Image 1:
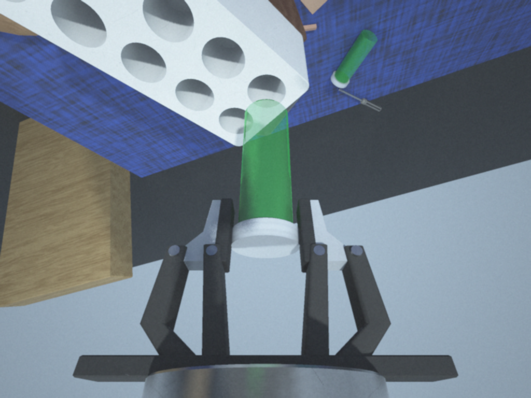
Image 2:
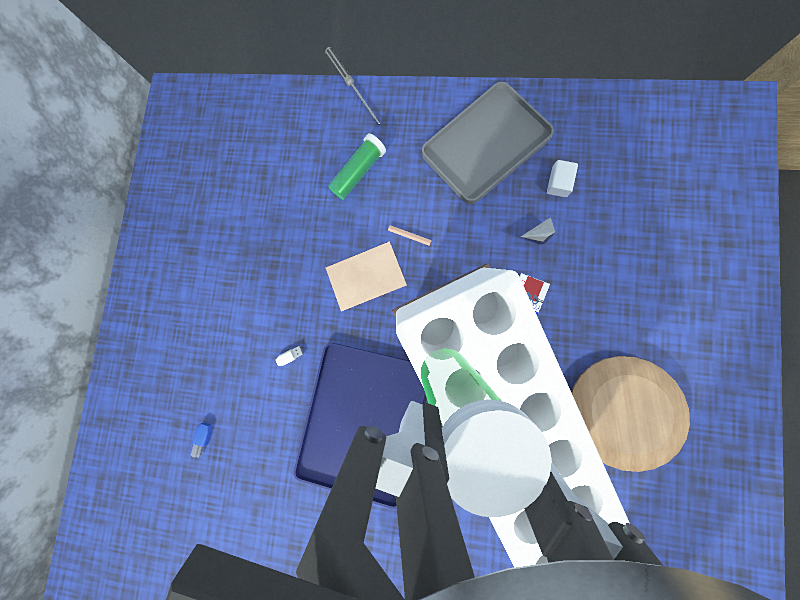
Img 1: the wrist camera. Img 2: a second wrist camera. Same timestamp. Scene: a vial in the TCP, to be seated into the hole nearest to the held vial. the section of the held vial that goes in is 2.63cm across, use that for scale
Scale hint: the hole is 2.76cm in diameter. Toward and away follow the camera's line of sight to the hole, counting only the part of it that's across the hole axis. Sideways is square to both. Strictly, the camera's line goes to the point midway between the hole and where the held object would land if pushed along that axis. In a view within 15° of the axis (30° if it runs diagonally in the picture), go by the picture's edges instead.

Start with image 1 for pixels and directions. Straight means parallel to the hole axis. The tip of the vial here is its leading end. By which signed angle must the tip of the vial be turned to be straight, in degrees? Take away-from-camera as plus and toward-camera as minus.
+2°
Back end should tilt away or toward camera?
toward
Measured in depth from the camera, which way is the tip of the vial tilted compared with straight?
Toward the camera
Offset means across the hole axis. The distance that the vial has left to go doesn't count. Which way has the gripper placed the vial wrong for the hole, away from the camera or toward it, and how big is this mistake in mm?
Toward the camera, 10.2 mm.
